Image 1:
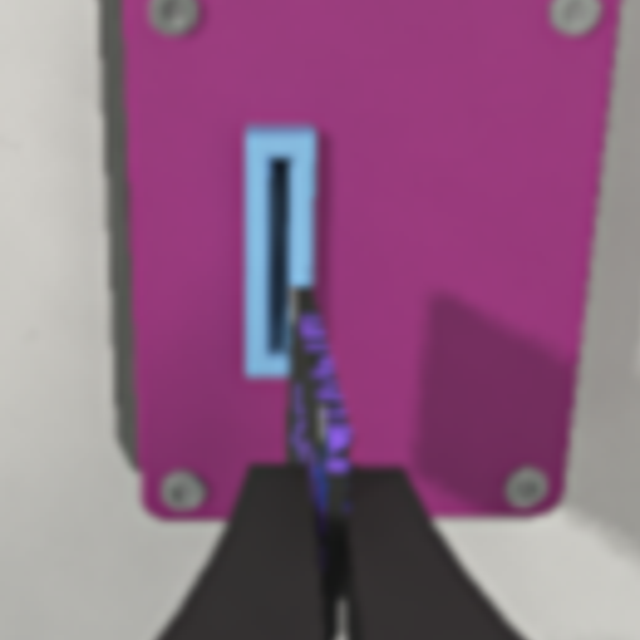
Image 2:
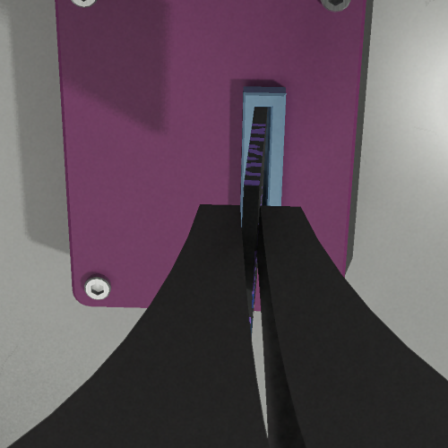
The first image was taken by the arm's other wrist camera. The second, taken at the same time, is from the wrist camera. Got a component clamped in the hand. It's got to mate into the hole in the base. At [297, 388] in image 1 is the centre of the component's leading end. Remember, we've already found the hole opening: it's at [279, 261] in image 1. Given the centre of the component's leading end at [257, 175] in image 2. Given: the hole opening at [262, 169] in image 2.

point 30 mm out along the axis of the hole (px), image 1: [292, 370]
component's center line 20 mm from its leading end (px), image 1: [317, 482]
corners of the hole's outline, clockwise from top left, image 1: [269, 158], [291, 158], [288, 357], [267, 357]
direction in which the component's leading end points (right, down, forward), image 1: [-0.08, -0.51, 0.86]
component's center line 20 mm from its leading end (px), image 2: [251, 227]
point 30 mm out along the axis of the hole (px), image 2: [263, 245]
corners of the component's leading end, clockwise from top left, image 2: [254, 106], [267, 106], [260, 241], [247, 240]
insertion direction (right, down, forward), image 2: [0.04, -0.45, 0.89]
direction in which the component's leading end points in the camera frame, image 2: [0.09, -0.42, 0.90]
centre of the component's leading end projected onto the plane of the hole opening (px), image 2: [256, 132]
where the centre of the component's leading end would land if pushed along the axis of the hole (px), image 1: [288, 318]
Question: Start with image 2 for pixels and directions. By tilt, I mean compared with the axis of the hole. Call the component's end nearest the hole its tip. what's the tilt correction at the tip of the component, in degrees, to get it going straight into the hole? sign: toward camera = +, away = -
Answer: +2°
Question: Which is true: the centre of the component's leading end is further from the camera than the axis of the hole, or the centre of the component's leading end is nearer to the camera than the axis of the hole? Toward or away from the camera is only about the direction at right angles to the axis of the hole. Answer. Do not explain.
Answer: nearer
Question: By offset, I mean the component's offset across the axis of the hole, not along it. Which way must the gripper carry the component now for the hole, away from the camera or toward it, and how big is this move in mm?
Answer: Away from the camera, 7.3 mm.
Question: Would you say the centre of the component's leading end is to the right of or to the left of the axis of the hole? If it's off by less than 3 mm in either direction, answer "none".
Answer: none
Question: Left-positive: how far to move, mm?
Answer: -0.8 mm
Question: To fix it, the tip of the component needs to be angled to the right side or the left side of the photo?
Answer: It needs to be angled to the left side.
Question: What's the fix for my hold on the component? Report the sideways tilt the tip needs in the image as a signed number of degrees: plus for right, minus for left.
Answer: -3°
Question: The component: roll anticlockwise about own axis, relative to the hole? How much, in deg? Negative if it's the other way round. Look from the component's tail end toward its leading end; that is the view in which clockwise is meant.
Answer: -1
